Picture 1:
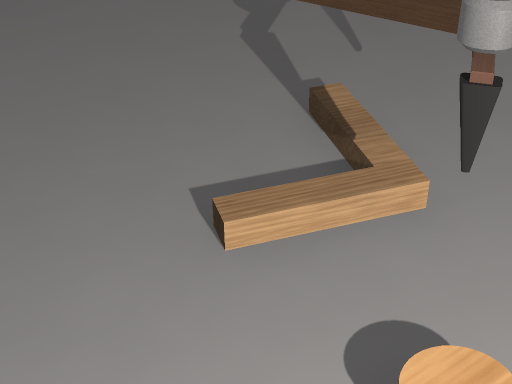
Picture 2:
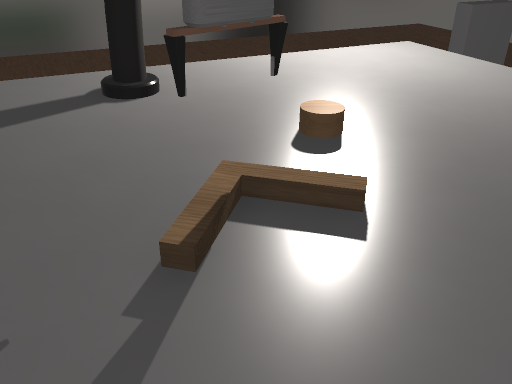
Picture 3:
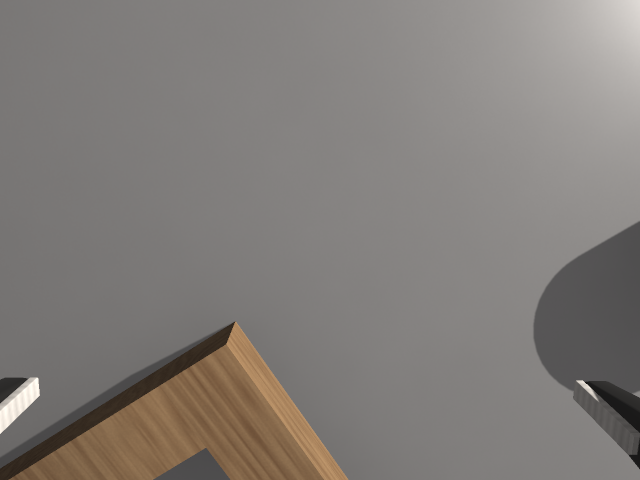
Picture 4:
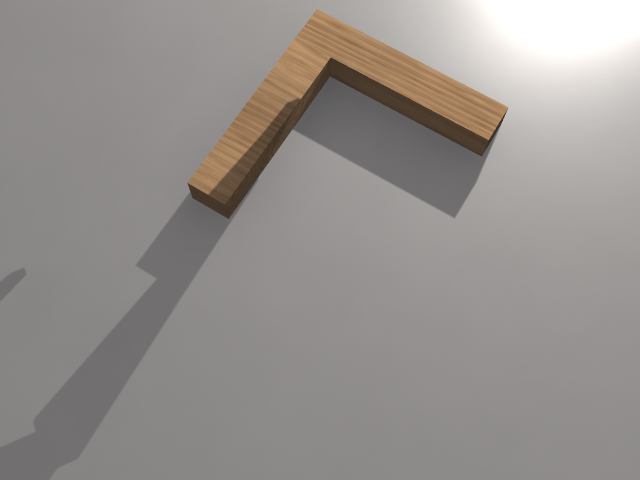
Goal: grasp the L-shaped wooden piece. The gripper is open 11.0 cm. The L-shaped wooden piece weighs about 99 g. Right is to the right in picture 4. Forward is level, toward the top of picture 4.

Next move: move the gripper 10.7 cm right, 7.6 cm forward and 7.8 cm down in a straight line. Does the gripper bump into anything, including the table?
Yes
